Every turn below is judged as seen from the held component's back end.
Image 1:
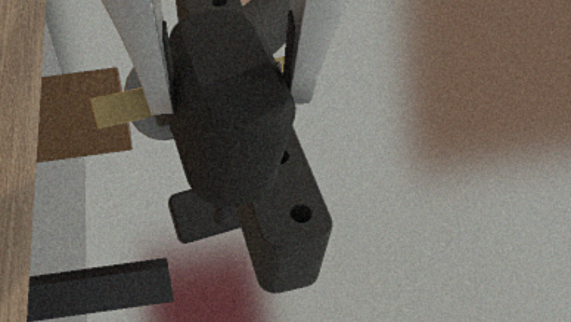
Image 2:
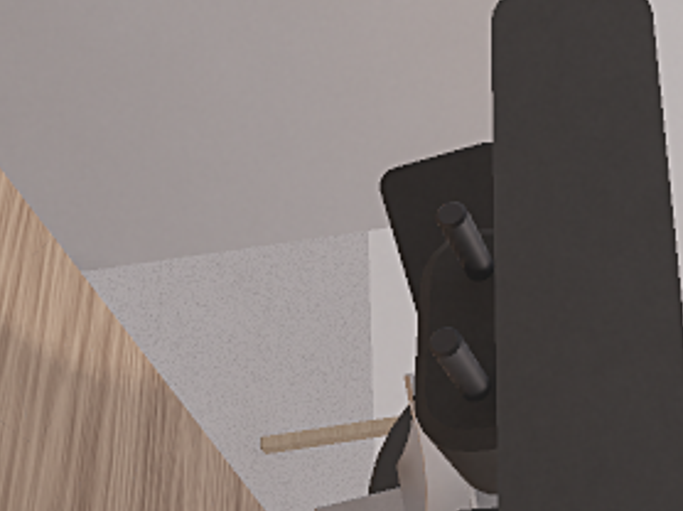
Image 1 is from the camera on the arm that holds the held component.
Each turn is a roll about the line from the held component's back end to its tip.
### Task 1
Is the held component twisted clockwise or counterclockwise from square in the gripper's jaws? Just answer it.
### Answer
counterclockwise
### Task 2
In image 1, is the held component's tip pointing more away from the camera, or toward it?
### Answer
away
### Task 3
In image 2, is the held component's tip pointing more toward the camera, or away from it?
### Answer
toward
